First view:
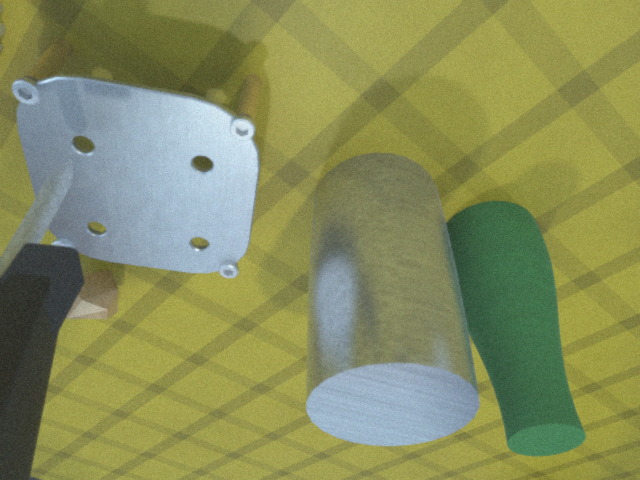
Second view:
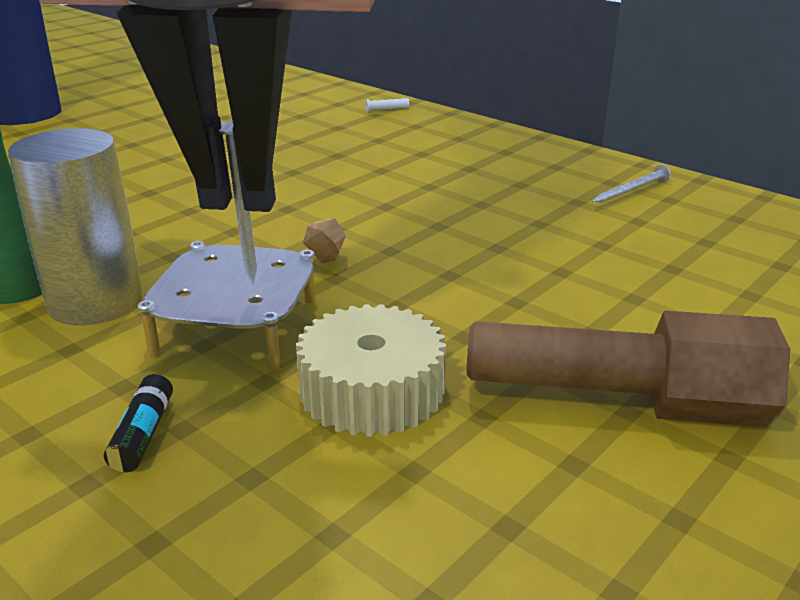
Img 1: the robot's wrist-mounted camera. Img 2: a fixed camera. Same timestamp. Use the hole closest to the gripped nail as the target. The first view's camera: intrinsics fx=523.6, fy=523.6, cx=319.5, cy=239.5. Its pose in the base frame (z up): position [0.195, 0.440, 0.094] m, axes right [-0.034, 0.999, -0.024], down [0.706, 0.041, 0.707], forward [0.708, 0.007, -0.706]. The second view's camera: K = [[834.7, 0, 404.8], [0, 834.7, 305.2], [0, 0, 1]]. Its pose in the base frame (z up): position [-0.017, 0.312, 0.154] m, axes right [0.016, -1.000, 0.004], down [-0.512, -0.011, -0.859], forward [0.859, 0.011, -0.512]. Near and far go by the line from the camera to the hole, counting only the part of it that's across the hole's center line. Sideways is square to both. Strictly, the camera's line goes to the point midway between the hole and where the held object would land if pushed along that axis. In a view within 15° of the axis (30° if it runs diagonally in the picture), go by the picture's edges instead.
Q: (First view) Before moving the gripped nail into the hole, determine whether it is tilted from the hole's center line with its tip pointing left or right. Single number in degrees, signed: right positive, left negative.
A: -1
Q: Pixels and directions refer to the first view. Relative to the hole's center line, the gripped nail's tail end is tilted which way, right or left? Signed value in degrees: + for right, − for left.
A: 1
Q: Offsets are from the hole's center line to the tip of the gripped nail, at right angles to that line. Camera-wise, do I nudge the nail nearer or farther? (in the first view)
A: farther
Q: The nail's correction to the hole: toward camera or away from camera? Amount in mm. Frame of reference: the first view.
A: Away from camera, 1 mm.
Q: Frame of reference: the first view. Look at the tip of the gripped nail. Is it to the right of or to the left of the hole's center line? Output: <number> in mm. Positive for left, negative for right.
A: 1
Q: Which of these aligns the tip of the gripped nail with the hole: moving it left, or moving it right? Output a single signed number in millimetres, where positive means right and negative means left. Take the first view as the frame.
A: 1
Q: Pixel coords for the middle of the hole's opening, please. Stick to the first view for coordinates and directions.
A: (82, 145)
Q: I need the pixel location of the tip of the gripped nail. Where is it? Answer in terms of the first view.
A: (71, 159)
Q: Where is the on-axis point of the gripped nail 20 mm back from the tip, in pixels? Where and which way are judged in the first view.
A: (42, 212)
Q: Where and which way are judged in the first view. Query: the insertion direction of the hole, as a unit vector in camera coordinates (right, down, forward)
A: [0.02, -0.71, 0.71]
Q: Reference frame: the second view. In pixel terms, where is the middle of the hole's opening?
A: (255, 299)
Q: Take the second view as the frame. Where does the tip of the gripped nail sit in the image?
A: (253, 284)
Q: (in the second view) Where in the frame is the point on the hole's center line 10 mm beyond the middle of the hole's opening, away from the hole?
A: (253, 277)
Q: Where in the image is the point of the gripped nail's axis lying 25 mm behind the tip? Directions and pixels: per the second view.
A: (245, 228)
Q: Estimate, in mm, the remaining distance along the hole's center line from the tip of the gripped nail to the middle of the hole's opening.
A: 8 mm
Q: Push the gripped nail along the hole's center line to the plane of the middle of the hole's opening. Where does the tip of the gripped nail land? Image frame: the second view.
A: (254, 300)
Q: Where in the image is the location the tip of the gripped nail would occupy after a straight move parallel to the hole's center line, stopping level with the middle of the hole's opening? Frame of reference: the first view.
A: (82, 142)
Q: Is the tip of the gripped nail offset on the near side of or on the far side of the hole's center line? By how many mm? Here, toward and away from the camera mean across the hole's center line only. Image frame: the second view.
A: 1 mm to the near side
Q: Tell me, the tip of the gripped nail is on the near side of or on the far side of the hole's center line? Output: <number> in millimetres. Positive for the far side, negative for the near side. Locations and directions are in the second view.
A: -1
